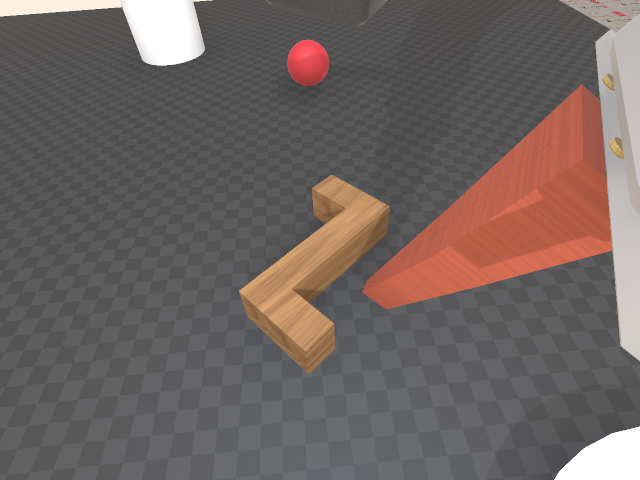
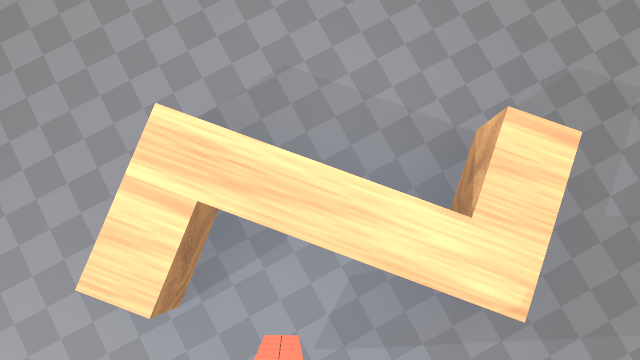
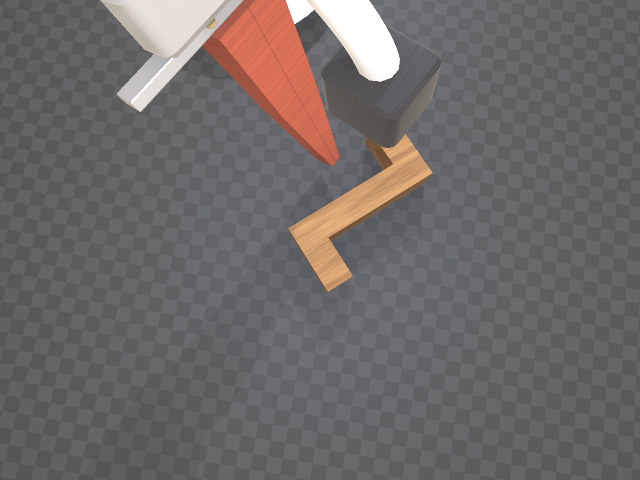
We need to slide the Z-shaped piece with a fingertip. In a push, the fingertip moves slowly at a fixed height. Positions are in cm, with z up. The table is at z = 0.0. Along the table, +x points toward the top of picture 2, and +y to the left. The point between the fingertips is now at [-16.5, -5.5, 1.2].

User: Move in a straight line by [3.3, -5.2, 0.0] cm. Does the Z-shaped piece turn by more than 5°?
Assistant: Yes

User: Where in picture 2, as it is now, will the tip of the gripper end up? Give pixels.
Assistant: [489, 221]

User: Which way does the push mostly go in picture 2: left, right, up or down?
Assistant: right

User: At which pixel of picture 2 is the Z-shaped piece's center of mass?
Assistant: [332, 212]

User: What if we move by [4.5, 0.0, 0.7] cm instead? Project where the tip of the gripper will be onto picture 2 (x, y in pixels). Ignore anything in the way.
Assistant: [282, 167]
